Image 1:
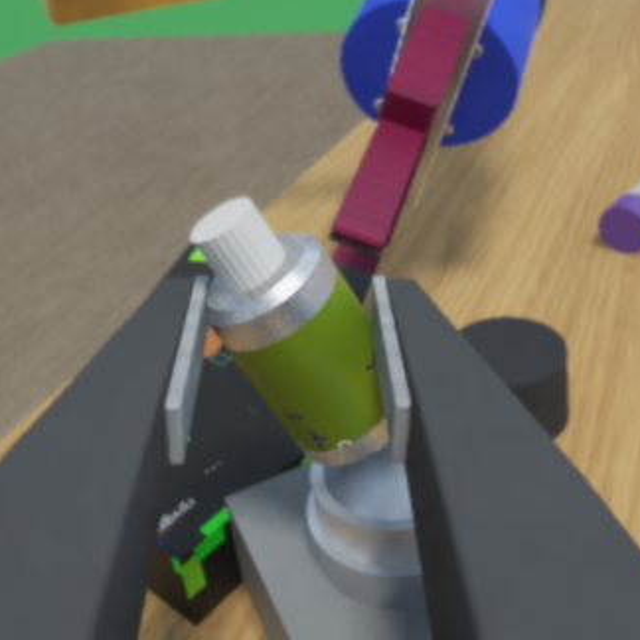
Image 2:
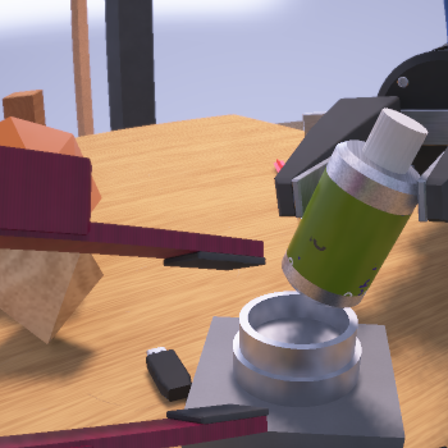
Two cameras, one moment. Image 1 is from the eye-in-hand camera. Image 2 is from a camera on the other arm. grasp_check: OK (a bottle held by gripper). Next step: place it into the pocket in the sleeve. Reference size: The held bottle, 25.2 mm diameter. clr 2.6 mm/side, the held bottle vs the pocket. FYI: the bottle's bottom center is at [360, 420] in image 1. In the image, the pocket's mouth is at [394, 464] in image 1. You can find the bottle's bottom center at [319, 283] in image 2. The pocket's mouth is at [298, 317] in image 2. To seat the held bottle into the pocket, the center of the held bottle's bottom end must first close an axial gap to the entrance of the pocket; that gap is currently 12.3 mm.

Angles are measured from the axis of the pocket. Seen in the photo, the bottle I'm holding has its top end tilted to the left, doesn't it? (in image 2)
No

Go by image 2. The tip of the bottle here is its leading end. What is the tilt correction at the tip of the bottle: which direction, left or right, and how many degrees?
Right, 20.9°

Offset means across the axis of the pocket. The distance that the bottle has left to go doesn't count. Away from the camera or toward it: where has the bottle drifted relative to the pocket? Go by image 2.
Toward it

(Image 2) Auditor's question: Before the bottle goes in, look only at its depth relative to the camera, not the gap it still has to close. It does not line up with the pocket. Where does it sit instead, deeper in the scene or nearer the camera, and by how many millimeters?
Nearer the camera, 2 mm

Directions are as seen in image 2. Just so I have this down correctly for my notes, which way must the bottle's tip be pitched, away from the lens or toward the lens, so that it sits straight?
Toward

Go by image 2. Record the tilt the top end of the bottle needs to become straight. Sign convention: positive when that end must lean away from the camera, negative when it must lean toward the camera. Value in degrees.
6.3°
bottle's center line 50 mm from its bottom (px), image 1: [228, 231]
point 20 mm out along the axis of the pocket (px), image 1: [384, 384]
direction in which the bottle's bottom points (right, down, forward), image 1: [0.48, 0.80, 0.37]
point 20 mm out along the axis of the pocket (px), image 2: [301, 255]
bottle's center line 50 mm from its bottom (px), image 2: [400, 129]
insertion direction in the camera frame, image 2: [-0.02, 0.85, 0.53]
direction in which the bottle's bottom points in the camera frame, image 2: [-0.36, 0.71, 0.60]
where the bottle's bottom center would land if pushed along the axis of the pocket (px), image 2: [317, 321]
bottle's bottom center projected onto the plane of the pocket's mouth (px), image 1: [367, 468]
